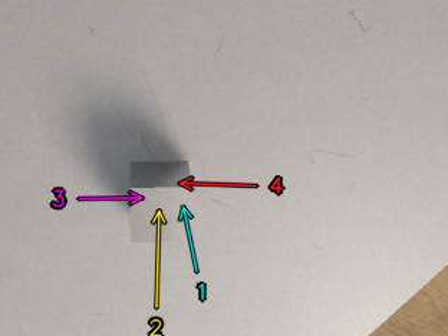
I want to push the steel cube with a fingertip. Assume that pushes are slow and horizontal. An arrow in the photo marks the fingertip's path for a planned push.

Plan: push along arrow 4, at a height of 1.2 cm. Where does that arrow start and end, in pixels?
From [256, 185] to [180, 183]

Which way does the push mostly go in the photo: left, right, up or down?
left

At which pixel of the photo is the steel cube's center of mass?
[159, 201]

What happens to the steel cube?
It slides, and turns counterclockwise by about 25° (seen from above).
